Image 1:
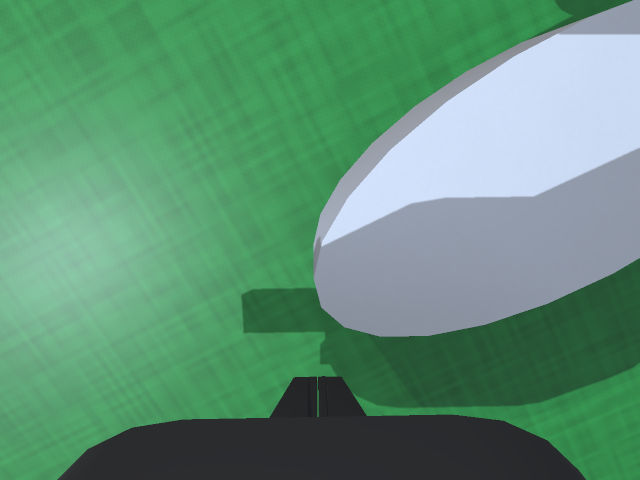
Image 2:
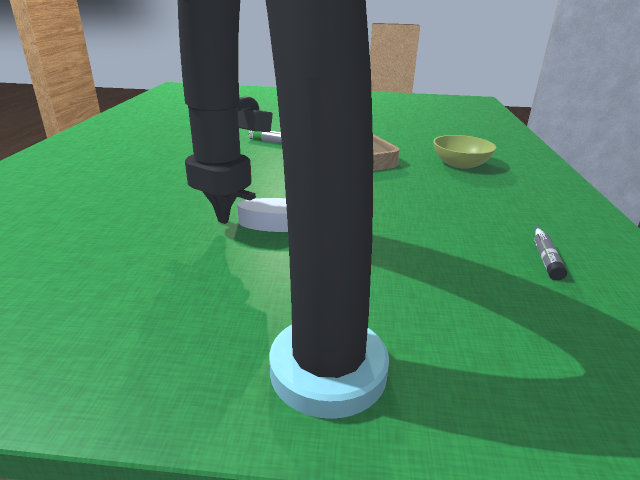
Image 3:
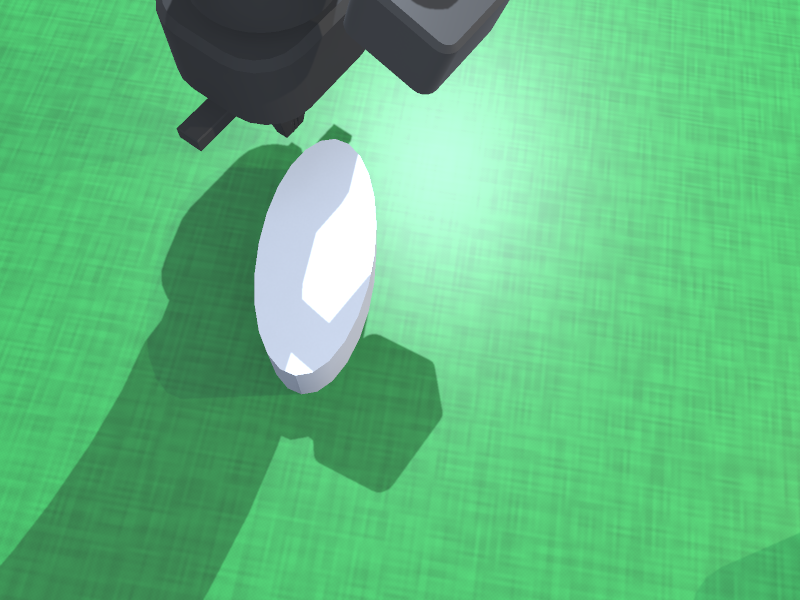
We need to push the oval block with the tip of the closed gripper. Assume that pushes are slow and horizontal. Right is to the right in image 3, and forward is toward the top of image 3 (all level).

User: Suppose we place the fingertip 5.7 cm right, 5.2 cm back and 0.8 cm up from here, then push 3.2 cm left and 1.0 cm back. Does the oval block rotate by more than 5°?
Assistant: No.
